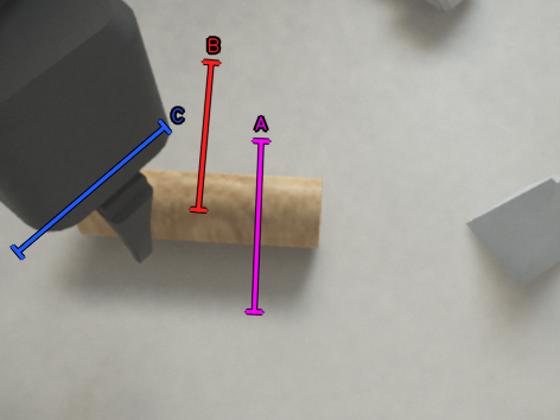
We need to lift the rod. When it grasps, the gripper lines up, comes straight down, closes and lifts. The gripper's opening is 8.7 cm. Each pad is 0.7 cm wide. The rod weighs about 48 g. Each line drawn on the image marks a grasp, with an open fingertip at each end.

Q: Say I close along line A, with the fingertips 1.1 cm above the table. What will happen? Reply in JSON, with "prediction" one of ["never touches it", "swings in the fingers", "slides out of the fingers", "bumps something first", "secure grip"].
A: {"prediction": "secure grip"}
